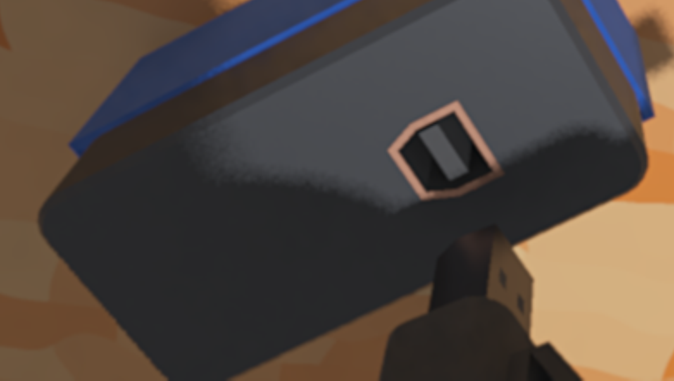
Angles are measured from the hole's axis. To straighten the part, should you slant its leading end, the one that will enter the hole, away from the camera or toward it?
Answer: away

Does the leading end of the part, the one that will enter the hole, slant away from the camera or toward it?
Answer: toward

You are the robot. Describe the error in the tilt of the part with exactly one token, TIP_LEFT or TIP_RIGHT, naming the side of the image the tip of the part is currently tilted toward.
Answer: TIP_RIGHT

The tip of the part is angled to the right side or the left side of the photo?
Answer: It is angled to the right side.

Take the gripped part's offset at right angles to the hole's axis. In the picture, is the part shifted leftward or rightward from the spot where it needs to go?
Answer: It's shifted rightward.

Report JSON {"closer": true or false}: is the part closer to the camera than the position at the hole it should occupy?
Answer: {"closer": false}
